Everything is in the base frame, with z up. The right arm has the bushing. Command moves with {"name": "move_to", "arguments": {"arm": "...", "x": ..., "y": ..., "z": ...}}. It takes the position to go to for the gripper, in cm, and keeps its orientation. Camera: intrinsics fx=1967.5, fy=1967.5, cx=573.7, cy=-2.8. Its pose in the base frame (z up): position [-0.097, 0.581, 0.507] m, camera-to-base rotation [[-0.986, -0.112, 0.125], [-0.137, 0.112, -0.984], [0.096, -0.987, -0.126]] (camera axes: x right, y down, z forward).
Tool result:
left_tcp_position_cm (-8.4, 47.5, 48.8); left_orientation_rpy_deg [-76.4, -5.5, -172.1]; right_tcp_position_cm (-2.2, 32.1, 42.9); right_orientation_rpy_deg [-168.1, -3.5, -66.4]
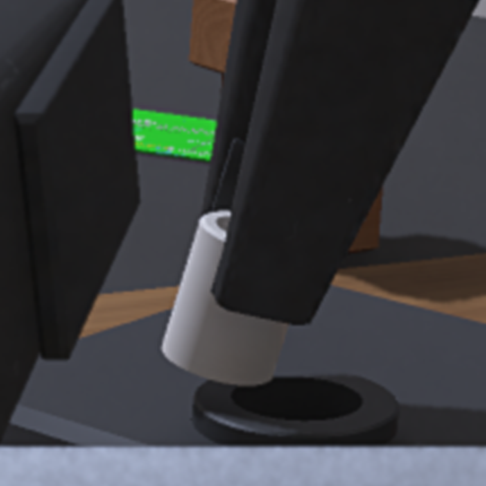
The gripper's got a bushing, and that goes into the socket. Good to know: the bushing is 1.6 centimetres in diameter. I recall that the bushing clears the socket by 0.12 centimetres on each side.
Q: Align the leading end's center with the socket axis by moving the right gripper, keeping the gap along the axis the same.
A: {"name": "move_to", "arguments": {"arm": "right", "x": -3.3, "y": 31.9, "z": 42.9}}
